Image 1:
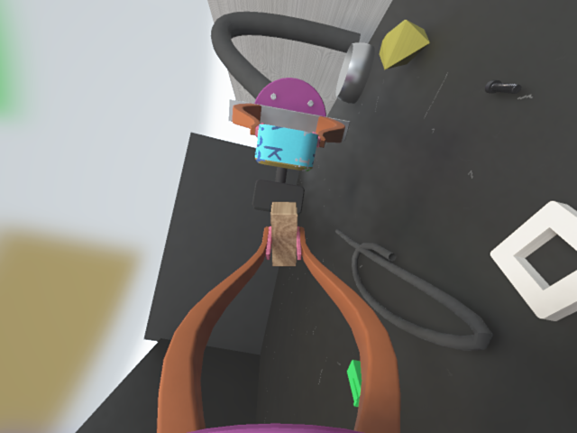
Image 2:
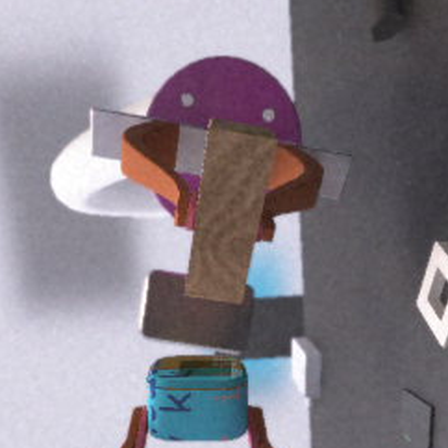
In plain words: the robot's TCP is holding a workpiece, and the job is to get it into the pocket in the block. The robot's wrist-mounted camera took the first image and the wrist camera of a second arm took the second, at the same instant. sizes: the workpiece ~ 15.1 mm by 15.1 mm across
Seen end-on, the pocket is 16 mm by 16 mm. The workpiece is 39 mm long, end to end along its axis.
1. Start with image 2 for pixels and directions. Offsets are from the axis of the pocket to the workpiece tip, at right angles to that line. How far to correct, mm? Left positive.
1.9 mm
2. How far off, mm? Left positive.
-1.9 mm
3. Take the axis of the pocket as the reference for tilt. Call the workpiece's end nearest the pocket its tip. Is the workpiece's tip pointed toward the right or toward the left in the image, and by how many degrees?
Toward the left, 9.2°
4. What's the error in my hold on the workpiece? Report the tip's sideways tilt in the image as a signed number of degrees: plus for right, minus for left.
-9.2°
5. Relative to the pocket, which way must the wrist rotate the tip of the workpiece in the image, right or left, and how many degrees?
Right, 9.2 degrees
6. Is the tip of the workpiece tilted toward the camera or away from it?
away
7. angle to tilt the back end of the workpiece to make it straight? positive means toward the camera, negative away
-14.6°
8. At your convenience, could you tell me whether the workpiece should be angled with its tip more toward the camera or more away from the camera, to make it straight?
Toward
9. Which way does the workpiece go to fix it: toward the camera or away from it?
Away from the camera, 5.8 mm.
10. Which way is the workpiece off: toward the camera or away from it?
Toward the camera, 5.8 mm.
